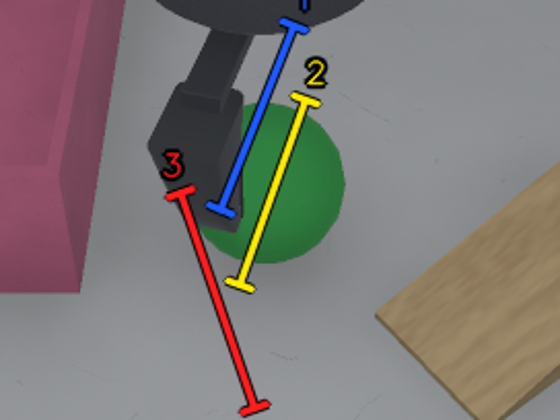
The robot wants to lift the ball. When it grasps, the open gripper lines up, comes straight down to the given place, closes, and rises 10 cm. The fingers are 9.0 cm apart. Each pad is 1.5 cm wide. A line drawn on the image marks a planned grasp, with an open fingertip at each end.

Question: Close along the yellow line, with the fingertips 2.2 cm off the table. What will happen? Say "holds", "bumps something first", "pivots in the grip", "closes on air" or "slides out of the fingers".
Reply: holds
